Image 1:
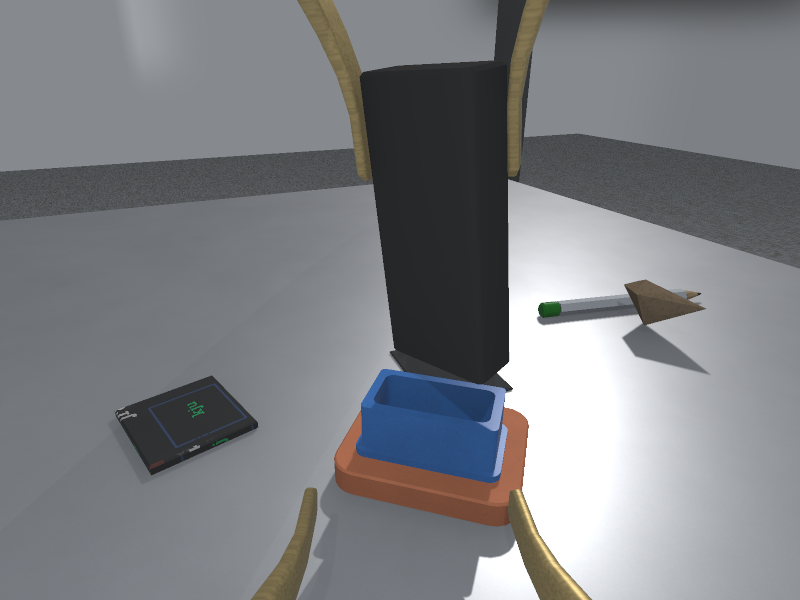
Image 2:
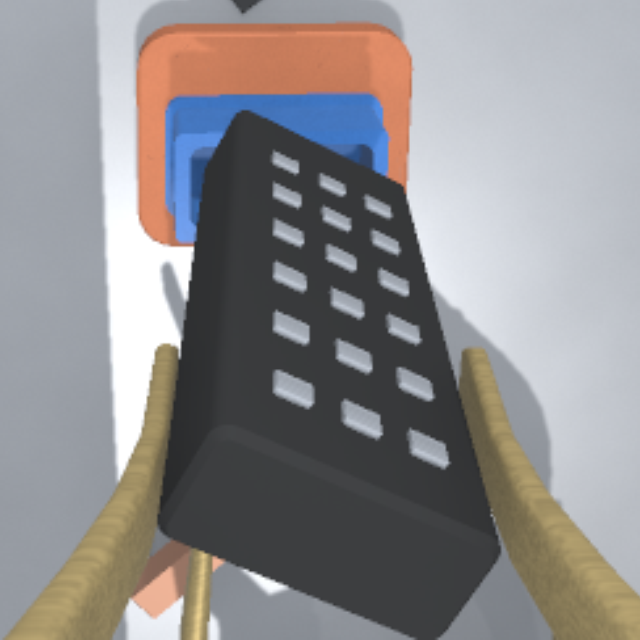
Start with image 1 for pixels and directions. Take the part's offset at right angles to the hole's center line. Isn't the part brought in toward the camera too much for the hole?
No

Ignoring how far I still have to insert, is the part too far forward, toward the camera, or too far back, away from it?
It's too far back.

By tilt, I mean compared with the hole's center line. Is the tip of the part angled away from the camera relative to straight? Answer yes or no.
yes

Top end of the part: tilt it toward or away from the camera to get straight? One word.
away

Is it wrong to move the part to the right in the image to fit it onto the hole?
Yes

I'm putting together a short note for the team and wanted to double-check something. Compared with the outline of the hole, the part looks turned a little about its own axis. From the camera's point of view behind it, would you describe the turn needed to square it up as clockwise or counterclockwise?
Counterclockwise

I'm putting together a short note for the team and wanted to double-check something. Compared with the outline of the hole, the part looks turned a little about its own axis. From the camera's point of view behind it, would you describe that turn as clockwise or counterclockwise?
Clockwise

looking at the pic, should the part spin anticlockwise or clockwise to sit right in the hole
anticlockwise

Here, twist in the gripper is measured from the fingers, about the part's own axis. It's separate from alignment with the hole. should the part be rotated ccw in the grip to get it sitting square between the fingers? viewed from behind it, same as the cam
yes

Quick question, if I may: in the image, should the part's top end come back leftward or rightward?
It should come back 6° rightward.
